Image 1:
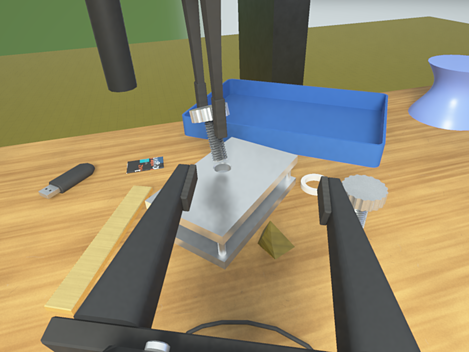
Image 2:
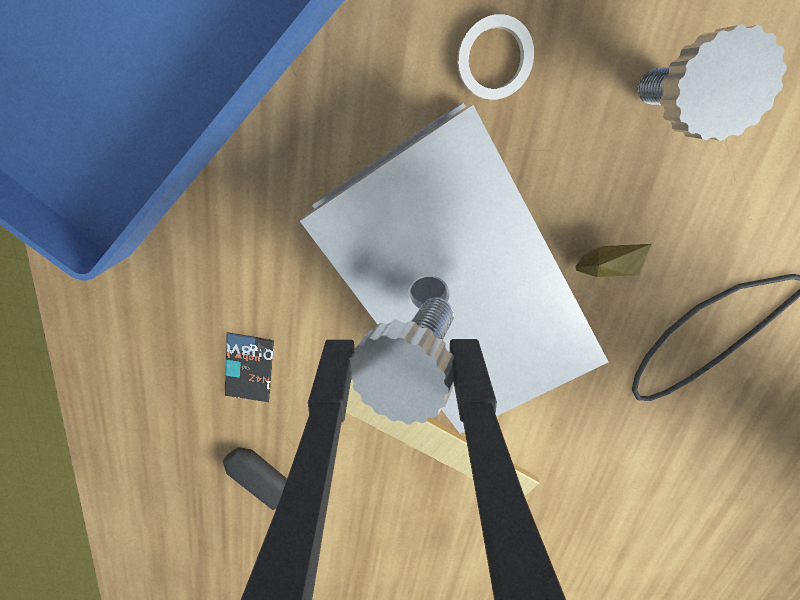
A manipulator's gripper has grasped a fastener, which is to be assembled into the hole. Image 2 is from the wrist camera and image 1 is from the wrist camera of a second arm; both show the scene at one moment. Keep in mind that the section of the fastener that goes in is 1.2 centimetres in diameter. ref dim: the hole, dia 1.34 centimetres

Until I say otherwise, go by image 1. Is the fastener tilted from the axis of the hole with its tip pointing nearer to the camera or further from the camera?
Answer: nearer
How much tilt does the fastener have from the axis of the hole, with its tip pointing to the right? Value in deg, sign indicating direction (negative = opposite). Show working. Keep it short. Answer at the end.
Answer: Tip at (220, 159)
30 mm back along its center line: (211, 121)
If it were straight, that would be at (217, 124)
The difference has a component of 6.2 px to the left
At about 1.37 px/mm, that's 6.2 / 1.37 = 4.5 mm
Its tail end leans asin(4.5 / 30) = 9° that way, so its tip points to the right
=> 9
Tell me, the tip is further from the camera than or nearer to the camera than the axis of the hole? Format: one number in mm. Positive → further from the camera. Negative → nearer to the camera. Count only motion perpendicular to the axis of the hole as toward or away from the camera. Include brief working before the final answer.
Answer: Image 1: tip at (220, 159), hole at (222, 167)
Image 2: tip at (438, 311), hole at (428, 294)
Let g be the gap along the axis, d the offset away from image 1's camera, and s the offset to the right in image 1
s ≈ -1.2 mm
In image 1 it looks 5.9 mm out along the axis: 0.84 g + 0.54 d = 5.9
In image 2 it looks 2.5 mm across the axis (right is positive): -0.88 d + 0.47 s = 2.5
Solving: g = 9.3 mm, d = -3.5 mm
=> -3.5
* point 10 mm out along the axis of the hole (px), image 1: (221, 156)
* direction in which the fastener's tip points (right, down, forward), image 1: [0.21, 0.93, 0.29]
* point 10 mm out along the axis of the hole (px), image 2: (430, 307)
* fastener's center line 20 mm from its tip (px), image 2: (420, 341)
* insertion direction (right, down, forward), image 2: [0.00, -0.43, 0.90]
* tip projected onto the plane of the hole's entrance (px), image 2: (436, 300)
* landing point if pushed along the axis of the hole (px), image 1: (221, 169)
